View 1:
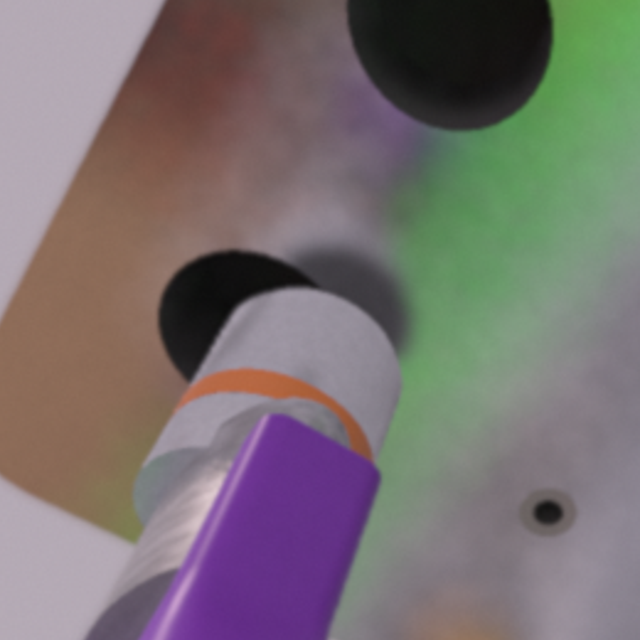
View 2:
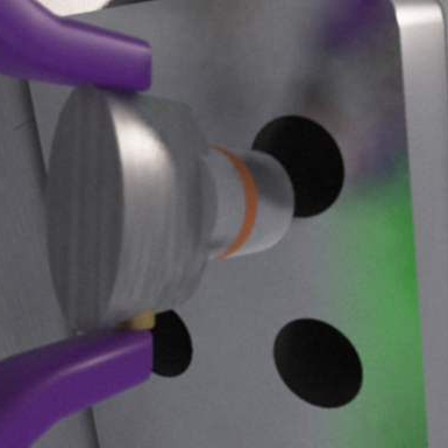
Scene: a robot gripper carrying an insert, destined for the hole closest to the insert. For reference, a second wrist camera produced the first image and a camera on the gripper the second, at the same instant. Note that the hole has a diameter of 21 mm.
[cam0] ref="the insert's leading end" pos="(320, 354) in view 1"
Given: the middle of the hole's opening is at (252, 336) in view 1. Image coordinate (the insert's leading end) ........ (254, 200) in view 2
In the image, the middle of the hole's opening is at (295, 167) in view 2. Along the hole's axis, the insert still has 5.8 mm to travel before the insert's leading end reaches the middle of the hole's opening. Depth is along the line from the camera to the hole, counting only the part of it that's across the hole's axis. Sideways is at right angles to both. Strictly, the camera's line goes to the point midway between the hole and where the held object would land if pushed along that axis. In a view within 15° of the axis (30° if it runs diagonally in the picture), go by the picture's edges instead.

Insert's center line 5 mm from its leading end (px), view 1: (307, 381)
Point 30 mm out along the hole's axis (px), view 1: (187, 461)
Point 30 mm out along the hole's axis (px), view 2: (212, 211)
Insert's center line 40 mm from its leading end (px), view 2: (110, 206)
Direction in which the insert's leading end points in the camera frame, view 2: [0.47, 0.02, 0.88]
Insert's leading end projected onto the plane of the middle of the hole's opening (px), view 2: (268, 193)
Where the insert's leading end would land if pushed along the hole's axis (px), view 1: (328, 334)

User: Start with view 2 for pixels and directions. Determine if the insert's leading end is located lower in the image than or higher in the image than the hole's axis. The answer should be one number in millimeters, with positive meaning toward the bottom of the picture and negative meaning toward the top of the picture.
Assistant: +1.9

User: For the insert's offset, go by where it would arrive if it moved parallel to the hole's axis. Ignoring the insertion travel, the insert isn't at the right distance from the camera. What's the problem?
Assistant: It's too far from the camera.

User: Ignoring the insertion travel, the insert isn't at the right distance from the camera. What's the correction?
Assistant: Bring it closer to the camera.

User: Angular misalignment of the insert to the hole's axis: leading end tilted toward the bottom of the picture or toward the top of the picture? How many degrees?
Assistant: Down, 13°
